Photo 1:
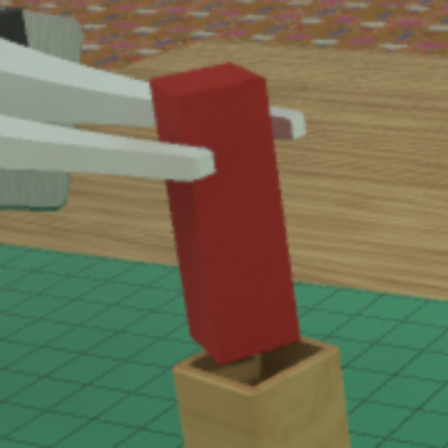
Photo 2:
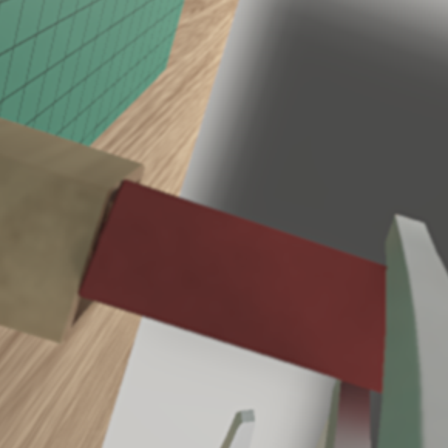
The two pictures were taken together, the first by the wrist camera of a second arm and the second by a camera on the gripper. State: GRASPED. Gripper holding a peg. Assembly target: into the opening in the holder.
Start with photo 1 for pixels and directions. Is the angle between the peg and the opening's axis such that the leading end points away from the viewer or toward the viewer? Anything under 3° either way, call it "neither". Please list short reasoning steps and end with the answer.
If it were straight, the peg would be seen about 67° from end-on
It's seen about 66° from end-on
Its rear end leans 67 - 66 = 1° toward the viewer, so its leading end points away from the viewer
Final answer: neither
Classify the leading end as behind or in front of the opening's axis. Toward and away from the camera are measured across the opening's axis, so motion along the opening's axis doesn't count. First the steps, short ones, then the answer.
Photo 1: leading end at (245, 339), opening at (256, 356)
Photo 2: leading end at (107, 241), opening at (107, 248)
Let g be the gap along the axis, d the offset away from photo 1's camera, and s the offset to the right in photo 1
s ≈ -1.7 mm
In photo 1 it looks 3.6 mm out along the axis: 0.91 g + 0.41 d = 3.6
In photo 2 it looks -0.4 mm out along the axis: 0.99 g - 0.15 d + 0.06 s = -0.4
Solving: g = 0.8 mm, d = 7.1 mm
Final answer: Behind
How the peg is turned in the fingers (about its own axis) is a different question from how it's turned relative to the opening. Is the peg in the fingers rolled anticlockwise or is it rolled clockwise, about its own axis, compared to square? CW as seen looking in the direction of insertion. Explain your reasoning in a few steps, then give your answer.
Across its leading end, its midline runs from (207, 351) to (282, 328)
Square in the fingers, that would run from (217, 356) to (271, 324)
So it's rolled about 27° clockwise
Final answer: Clockwise
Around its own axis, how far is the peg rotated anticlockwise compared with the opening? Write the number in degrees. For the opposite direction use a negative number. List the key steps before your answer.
Across its leading end, its midline runs from (207, 351) to (282, 328)
Matched to the opening, that would run from (214, 355) to (274, 325)
So it's rolled about 21° clockwise
Final answer: -21
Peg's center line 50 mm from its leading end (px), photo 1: (209, 101)
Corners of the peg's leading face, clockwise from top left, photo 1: (193, 338), (267, 316), (298, 341), (221, 365)
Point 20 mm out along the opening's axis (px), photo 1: (243, 262)
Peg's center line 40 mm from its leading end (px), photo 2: (364, 325)
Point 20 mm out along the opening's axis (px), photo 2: (231, 287)
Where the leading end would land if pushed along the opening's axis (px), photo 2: (102, 239)
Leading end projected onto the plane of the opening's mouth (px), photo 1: (245, 343)
